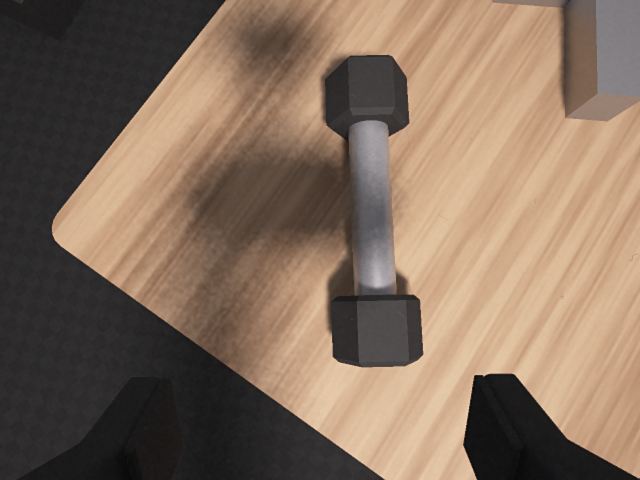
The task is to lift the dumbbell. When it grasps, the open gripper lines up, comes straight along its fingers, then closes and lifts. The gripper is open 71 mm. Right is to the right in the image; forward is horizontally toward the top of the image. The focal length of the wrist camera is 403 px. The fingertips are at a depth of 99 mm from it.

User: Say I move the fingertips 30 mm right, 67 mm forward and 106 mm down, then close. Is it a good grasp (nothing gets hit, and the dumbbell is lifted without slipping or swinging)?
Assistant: No.

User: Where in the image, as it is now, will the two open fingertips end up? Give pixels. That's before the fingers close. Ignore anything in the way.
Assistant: (312, 225) and (446, 224)

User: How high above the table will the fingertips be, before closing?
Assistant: 43 mm
